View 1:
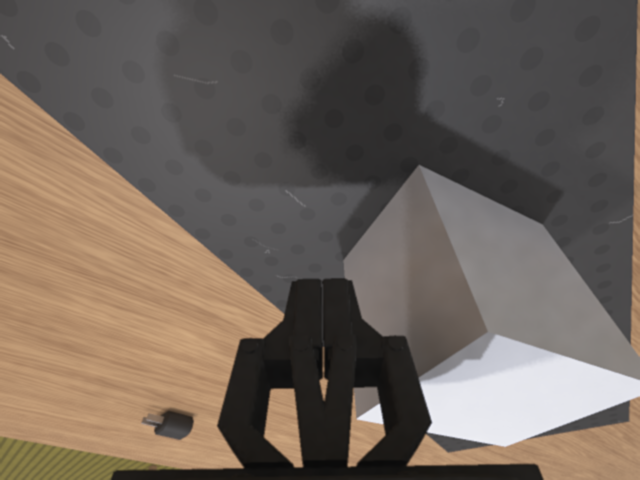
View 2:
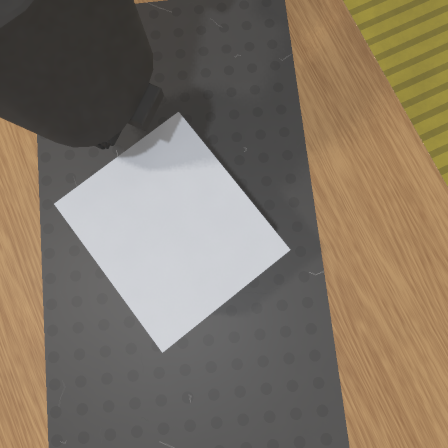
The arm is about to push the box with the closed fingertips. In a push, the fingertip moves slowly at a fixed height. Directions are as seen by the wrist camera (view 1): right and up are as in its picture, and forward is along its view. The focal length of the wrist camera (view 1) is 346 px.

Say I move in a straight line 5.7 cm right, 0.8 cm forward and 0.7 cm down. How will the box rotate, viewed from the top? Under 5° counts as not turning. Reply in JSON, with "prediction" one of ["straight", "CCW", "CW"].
{"prediction": "CW"}

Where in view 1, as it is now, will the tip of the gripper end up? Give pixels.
(465, 313)

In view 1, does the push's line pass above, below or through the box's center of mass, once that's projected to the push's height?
Above it

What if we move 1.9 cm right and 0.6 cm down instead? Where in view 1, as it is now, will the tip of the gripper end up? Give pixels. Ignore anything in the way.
(371, 313)

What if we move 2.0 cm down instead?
(322, 350)

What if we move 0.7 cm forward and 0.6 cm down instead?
(322, 310)

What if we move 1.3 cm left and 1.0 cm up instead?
(287, 271)
